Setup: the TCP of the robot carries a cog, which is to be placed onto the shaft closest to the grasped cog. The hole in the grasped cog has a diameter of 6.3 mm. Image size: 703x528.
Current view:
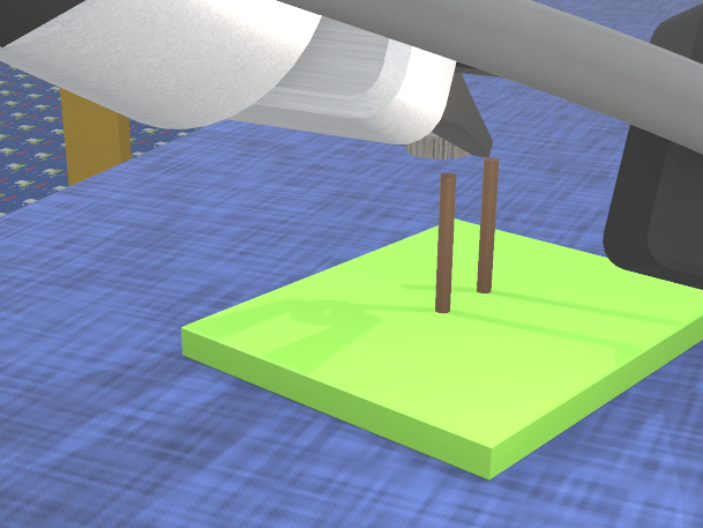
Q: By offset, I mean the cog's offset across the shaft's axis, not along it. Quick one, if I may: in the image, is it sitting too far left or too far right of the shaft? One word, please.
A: left
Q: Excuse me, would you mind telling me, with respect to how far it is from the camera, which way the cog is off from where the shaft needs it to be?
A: Too near the camera
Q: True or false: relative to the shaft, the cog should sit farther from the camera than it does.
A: True
